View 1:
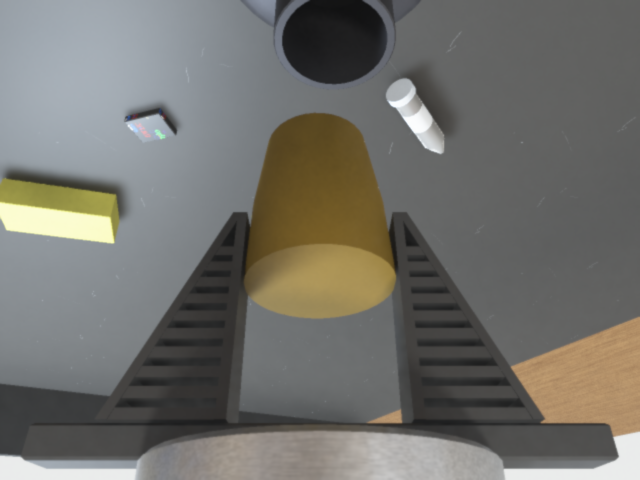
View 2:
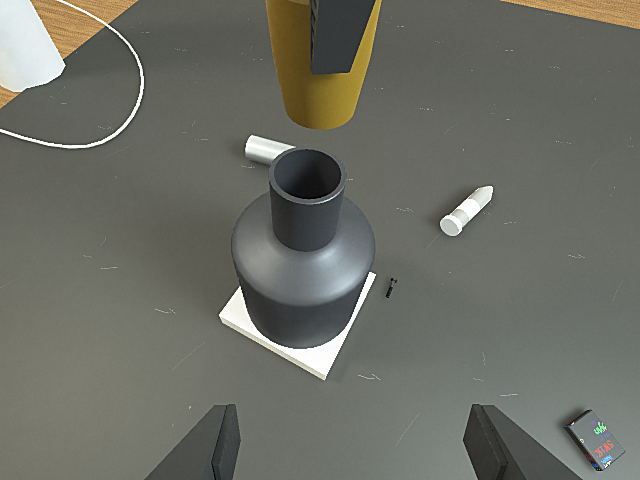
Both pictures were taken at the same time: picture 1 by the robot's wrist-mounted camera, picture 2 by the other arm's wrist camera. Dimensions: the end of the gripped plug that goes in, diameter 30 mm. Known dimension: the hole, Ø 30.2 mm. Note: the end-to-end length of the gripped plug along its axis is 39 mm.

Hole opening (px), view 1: (334, 43)
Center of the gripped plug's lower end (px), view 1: (316, 149)
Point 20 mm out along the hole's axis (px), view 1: (335, 91)
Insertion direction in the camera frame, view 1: [0.00, -0.85, 0.53]
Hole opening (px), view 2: (307, 172)
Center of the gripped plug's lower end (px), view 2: (319, 106)
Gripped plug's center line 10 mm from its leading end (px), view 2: (320, 80)
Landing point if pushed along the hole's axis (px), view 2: (314, 180)
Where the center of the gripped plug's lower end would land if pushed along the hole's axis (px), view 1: (317, 49)
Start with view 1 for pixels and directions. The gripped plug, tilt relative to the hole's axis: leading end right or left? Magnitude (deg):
1° left
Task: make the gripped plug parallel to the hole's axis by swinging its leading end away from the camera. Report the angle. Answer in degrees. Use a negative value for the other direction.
-2
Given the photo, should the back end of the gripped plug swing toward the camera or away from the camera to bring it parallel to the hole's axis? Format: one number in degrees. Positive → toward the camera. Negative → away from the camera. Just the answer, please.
-2
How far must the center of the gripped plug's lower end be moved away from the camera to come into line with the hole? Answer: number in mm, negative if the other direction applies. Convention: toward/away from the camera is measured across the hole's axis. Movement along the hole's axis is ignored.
-1.9
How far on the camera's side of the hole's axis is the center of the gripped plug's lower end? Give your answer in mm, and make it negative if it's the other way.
-1.9
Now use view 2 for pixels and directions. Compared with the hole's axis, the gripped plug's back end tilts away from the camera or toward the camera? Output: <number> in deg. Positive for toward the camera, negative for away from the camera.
-1
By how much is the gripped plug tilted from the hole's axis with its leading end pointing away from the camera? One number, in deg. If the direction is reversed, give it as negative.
-1
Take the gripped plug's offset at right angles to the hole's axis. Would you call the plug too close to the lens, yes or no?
Yes
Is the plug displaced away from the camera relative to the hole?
No
